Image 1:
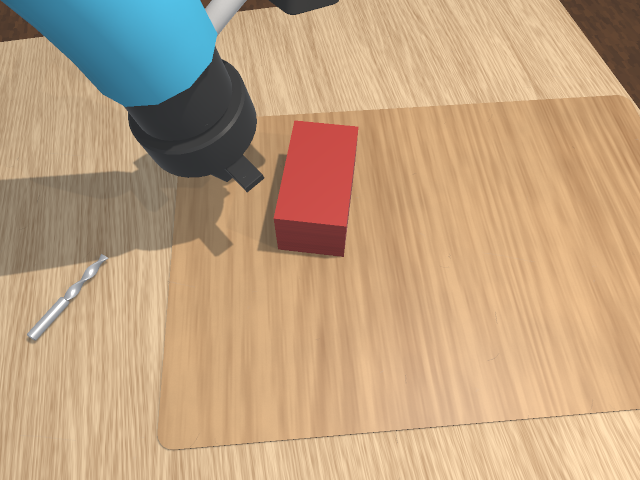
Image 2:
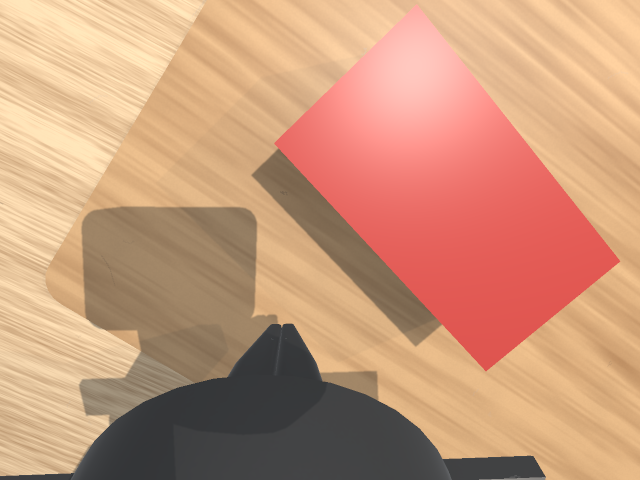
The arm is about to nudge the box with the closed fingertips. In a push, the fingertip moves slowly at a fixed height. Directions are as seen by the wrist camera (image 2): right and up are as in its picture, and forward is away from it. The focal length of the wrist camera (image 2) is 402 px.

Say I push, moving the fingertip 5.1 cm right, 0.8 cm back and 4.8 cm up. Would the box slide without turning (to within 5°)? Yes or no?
Yes

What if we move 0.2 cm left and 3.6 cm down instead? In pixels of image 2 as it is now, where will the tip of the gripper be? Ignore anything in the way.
(277, 442)
